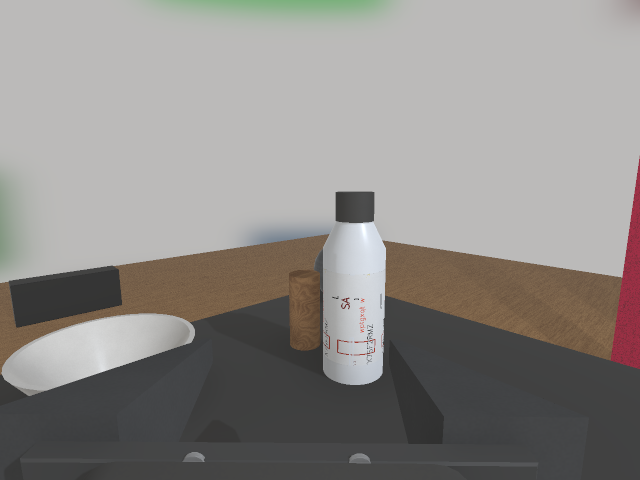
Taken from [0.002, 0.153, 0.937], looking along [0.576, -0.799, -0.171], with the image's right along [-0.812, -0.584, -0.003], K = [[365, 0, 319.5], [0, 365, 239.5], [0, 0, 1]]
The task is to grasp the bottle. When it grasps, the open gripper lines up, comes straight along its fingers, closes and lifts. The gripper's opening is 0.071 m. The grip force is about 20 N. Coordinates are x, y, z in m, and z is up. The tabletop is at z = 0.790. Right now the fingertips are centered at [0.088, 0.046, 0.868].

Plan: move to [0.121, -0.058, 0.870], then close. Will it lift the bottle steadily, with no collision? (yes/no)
no

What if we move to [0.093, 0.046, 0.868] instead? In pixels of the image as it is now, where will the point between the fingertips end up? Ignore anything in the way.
[291, 347]

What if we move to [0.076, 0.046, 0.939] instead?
[324, 171]

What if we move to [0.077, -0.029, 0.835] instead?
[399, 360]

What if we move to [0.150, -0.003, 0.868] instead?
[271, 291]
